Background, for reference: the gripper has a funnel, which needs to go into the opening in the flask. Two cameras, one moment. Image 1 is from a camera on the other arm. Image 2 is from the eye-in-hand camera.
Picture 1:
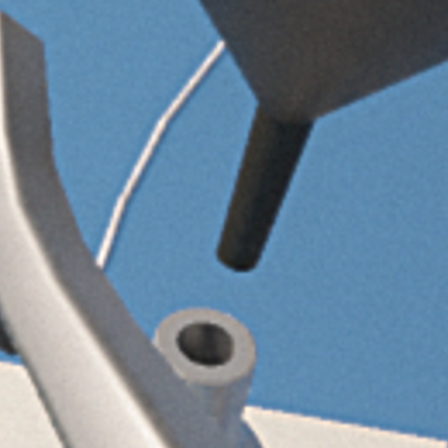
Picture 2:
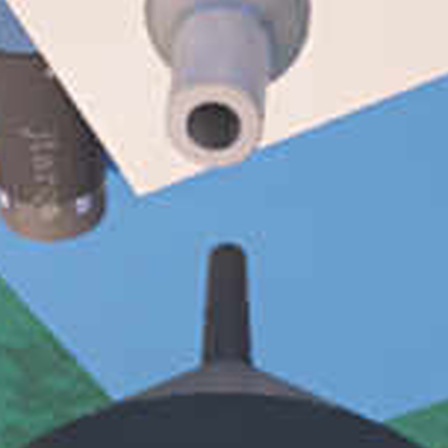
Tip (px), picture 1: (237, 256)
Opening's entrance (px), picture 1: (206, 343)
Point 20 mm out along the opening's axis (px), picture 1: (226, 240)
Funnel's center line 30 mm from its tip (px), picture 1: (303, 61)
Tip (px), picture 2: (227, 259)
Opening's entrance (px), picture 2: (213, 126)
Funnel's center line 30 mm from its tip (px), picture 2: (226, 412)
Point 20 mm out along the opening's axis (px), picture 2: (202, 219)
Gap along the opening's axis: 23 mm
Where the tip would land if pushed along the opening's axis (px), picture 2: (238, 153)
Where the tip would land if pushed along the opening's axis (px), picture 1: (212, 374)
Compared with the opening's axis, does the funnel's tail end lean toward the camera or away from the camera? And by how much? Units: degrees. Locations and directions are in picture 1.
Away, 2°
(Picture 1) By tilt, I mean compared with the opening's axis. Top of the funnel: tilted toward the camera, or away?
Away
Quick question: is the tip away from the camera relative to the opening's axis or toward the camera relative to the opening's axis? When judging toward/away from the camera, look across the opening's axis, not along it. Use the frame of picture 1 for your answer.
Toward
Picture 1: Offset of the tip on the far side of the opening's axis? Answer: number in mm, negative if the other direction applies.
-5
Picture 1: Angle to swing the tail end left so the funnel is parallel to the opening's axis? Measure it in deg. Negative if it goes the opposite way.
5
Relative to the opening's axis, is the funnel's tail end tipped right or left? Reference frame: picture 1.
Right
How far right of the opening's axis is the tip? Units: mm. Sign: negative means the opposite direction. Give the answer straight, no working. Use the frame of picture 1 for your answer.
2
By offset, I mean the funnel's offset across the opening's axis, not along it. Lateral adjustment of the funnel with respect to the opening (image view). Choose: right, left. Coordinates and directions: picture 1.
Left
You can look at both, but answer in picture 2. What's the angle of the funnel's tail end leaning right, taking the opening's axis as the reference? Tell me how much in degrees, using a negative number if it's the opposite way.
3
